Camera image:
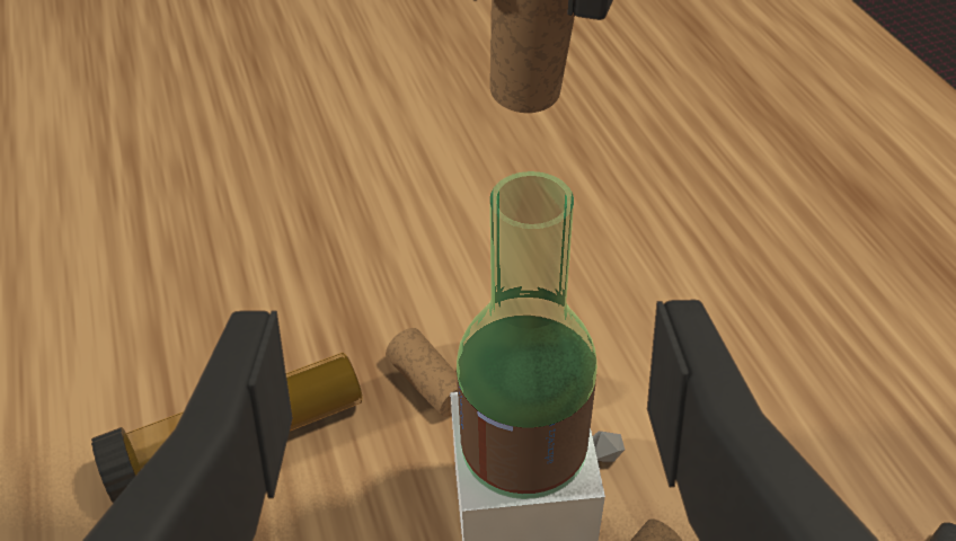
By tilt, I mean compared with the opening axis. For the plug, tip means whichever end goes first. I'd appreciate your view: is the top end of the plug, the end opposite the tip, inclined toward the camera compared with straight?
Yes
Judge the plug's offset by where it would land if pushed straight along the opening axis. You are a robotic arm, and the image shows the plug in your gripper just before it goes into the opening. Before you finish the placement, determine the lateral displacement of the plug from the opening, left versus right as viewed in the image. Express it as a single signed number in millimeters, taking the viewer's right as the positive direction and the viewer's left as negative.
-3 mm
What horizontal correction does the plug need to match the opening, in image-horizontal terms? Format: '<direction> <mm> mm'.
right 3 mm
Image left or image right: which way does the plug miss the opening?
Image left
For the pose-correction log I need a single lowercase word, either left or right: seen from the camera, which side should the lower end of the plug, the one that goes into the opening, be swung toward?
right
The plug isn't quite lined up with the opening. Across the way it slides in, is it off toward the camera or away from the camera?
toward
